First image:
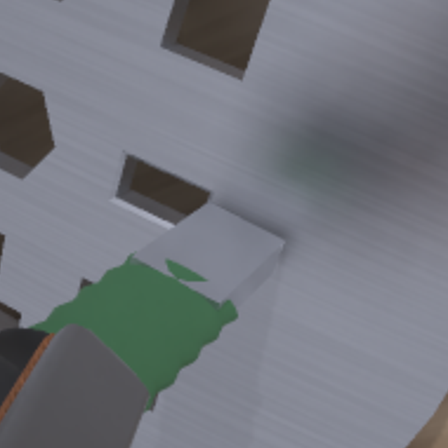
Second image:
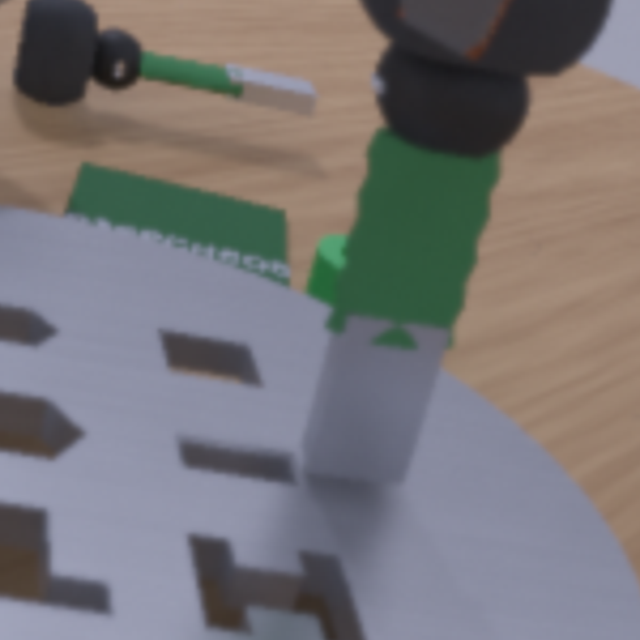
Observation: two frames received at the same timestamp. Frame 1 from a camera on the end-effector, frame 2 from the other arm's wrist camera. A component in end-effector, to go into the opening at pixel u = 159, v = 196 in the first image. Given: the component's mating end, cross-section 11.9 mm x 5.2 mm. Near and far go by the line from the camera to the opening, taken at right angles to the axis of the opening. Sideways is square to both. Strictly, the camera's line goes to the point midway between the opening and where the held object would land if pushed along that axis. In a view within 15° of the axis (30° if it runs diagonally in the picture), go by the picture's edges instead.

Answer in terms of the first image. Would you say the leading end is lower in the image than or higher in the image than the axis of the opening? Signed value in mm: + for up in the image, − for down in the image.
-5
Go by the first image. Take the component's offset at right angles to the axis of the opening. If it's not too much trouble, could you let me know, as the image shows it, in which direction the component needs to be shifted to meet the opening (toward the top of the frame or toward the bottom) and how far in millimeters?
Toward the top of the frame, 5 mm
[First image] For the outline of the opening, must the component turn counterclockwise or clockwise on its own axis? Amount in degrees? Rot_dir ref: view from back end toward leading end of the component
1 degree counterclockwise
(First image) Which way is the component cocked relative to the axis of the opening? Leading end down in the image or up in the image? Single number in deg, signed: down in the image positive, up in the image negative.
-2
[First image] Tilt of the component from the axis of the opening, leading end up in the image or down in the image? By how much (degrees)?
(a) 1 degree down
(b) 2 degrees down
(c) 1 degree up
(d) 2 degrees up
d
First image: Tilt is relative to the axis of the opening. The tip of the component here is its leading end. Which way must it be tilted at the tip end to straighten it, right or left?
left
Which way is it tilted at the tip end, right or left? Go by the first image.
right
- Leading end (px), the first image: (241,236)
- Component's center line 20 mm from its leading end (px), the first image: (171,295)
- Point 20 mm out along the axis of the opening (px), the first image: (88,241)
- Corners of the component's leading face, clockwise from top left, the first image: (211,203), (283,239), (272,269), (201,233)
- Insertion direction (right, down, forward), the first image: [0.21, -0.27, 0.94]
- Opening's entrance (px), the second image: (239,459)
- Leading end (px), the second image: (351,467)
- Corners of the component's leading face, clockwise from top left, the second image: (302,450), (392,461), (400,485), (308,473)
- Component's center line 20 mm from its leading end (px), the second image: (394,315)
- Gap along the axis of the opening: 1 mm
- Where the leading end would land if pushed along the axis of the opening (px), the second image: (348,476)
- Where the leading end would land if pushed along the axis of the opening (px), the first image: (244,233)
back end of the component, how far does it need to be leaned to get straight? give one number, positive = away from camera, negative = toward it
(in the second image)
+4°
